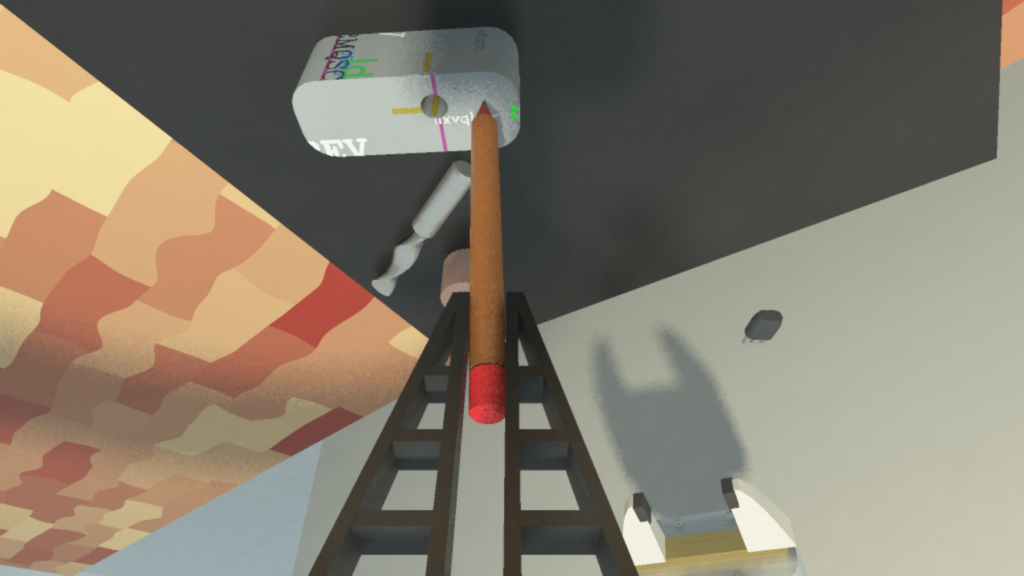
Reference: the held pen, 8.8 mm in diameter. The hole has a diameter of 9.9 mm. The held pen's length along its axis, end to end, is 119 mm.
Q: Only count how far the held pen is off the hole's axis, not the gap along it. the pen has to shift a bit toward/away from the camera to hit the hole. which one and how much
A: away, 8 mm
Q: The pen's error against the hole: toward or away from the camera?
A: Toward
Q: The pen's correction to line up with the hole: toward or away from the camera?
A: Away
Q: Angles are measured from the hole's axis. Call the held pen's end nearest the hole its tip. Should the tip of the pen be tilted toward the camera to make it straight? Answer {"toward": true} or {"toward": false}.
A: {"toward": false}
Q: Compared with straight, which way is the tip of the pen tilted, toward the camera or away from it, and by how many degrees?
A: Toward the camera, 2°
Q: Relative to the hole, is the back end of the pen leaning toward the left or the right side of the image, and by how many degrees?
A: Toward the right side, 2 degrees
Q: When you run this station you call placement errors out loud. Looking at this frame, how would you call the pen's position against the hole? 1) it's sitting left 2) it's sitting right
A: 2
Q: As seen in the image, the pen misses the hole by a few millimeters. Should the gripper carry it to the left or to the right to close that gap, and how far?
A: To the left, 17 mm
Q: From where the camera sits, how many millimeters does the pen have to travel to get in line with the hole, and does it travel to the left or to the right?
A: 17 mm, to the left
